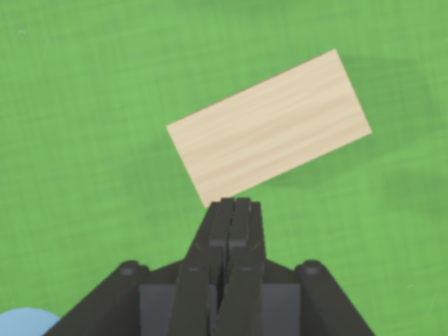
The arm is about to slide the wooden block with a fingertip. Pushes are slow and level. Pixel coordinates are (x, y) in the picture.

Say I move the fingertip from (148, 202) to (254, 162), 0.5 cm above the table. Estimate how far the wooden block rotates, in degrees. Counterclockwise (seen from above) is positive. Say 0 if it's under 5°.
29
